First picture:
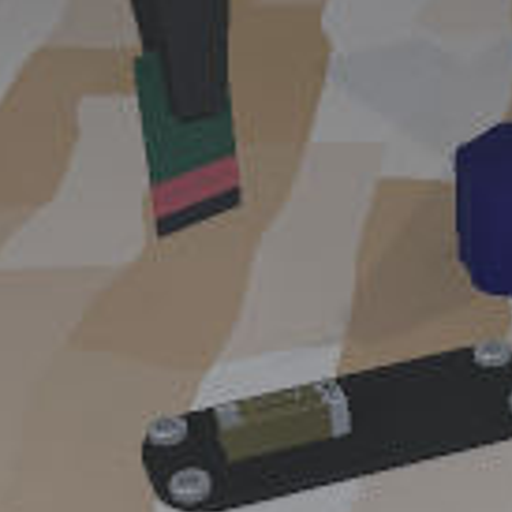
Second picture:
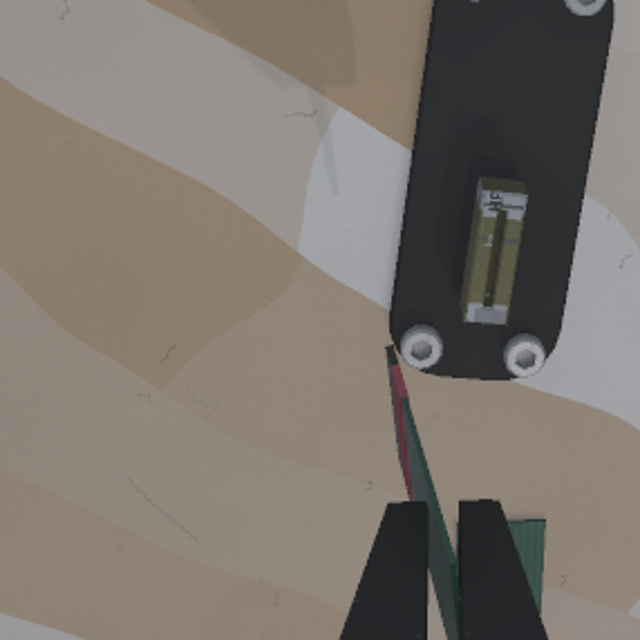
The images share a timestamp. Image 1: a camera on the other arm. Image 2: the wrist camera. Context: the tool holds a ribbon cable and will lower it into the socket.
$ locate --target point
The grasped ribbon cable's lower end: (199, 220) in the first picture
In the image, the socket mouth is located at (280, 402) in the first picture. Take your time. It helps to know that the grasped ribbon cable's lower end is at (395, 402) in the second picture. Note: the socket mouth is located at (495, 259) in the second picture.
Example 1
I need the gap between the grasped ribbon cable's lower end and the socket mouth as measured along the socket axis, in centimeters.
2.82 cm
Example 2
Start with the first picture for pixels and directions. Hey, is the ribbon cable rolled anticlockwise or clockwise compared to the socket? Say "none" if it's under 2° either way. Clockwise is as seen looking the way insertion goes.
anticlockwise
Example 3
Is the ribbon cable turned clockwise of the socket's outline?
No.
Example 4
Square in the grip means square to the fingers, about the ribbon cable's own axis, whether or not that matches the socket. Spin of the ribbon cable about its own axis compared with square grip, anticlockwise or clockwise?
anticlockwise
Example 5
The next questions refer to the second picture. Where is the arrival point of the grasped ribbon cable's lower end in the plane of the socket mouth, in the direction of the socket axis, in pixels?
(395, 294)
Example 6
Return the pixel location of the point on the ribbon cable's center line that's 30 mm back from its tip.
(453, 610)
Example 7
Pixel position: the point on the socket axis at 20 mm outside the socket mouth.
(512, 323)
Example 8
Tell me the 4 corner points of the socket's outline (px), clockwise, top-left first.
(498, 210), (507, 210), (492, 308), (483, 307)
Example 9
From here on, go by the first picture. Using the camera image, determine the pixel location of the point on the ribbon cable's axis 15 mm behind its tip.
(190, 142)
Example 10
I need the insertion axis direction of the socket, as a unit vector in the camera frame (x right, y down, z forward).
[0.02, 0.79, 0.61]
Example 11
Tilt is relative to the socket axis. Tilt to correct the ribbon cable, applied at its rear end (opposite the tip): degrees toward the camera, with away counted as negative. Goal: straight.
-9.8°
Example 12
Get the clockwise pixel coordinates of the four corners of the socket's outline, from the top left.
(234, 411), (324, 389), (326, 393), (236, 415)
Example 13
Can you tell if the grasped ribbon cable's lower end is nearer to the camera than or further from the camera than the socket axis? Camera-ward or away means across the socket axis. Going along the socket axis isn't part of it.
further
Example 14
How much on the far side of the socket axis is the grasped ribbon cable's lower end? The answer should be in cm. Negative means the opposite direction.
+1.21
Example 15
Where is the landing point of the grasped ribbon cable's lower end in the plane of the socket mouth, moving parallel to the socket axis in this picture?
(218, 369)
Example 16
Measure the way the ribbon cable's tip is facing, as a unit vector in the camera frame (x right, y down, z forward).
[-0.01, 0.68, 0.74]
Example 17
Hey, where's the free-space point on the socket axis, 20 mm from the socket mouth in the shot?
(269, 295)
